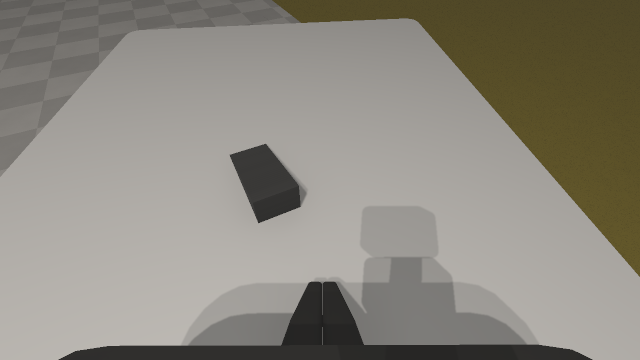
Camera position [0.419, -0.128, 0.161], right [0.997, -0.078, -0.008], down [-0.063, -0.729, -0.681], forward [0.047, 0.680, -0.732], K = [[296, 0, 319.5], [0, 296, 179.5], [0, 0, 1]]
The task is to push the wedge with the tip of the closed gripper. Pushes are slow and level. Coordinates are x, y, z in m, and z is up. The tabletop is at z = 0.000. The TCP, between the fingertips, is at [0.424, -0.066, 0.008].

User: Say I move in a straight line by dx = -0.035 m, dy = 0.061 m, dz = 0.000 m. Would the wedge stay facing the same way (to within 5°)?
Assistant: No.

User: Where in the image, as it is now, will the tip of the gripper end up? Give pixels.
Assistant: [261, 204]

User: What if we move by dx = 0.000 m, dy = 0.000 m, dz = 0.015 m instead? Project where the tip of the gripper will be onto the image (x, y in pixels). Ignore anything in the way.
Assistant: [322, 280]

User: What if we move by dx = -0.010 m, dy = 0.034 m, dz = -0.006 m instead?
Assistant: [302, 242]
